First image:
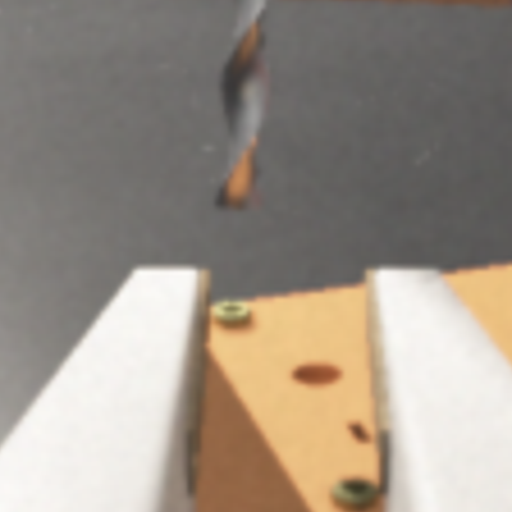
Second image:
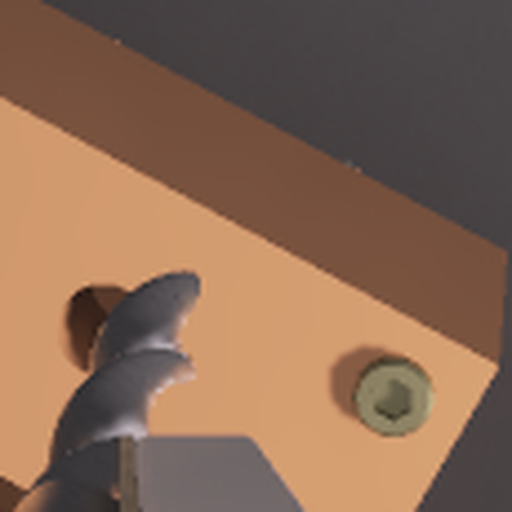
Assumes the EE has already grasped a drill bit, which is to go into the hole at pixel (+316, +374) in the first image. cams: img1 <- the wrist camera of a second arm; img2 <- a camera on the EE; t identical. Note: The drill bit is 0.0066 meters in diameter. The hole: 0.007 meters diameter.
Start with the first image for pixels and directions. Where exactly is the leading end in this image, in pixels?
[240, 205]

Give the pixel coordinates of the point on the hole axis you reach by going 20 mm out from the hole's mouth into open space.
[316, 236]

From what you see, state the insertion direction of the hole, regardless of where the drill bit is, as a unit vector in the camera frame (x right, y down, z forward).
[0.01, 0.93, 0.36]

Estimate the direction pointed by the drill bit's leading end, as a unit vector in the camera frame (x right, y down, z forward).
[-0.06, 0.95, 0.30]

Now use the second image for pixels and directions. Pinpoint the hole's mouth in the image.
[104, 330]

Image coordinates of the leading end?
[164, 310]

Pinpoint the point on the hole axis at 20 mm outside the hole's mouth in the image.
[65, 392]

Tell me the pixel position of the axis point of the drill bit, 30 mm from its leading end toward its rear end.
[102, 461]

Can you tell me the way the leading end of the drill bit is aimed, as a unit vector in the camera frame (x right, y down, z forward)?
[0.16, -0.29, 0.94]

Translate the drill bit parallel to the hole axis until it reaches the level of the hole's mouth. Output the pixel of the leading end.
[202, 242]

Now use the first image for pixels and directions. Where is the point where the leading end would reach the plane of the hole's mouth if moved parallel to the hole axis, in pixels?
[244, 374]

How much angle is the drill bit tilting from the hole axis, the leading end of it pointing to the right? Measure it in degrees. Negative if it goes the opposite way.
-3.8

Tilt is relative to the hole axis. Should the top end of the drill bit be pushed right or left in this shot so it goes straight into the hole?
Left.

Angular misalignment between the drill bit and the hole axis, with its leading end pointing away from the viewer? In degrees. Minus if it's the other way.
-3.3

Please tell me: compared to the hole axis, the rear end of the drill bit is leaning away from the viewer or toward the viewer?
away

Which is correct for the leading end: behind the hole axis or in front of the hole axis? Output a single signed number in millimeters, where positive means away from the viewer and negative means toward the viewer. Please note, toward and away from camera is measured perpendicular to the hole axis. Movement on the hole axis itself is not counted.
0.4

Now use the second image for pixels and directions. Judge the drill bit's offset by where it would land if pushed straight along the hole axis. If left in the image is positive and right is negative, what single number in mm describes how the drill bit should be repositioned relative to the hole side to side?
+7.1 mm
